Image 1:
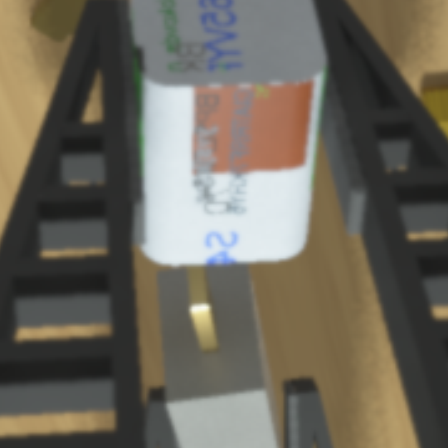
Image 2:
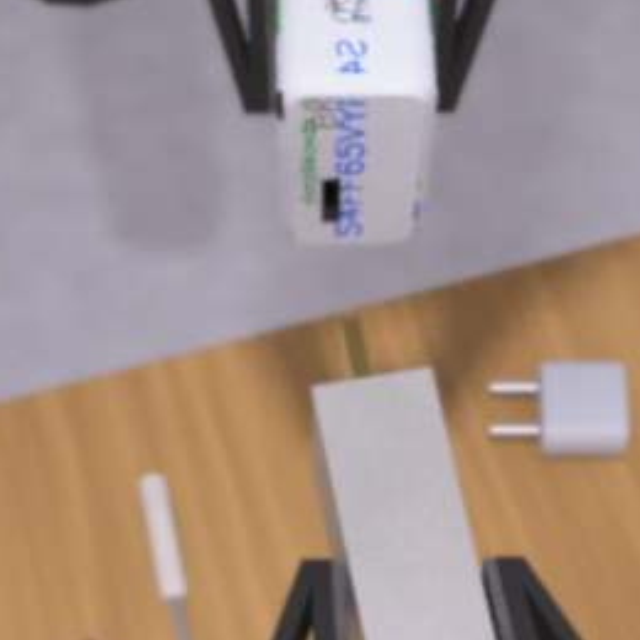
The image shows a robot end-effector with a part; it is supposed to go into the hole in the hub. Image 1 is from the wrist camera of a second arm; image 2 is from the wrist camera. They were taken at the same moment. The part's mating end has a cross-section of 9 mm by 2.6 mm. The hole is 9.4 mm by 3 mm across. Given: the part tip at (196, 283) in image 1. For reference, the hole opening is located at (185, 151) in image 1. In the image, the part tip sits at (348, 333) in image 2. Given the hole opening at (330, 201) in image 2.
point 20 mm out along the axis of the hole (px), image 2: (334, 313)
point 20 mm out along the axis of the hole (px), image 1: (183, 245)
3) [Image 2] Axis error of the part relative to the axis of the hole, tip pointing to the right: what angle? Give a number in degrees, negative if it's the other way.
-9.4
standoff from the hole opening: 25.6 mm
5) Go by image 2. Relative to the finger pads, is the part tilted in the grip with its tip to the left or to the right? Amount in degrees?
9.7° left
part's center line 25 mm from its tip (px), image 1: (217, 363)
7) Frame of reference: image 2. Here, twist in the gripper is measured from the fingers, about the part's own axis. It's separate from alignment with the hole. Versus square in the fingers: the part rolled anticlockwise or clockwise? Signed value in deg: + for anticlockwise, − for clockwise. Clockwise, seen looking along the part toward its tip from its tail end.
0.3
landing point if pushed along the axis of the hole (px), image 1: (200, 165)
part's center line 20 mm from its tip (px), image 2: (377, 463)
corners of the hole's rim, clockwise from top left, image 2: (320, 179), (341, 178), (340, 223), (320, 223)
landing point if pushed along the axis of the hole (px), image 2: (343, 187)
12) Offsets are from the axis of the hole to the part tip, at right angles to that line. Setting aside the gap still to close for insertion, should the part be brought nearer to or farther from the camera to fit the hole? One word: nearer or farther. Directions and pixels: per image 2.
farther
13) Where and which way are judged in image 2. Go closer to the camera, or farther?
Farther.
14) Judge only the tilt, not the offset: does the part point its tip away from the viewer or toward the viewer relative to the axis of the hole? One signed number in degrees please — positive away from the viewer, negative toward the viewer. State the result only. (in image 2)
-6.6
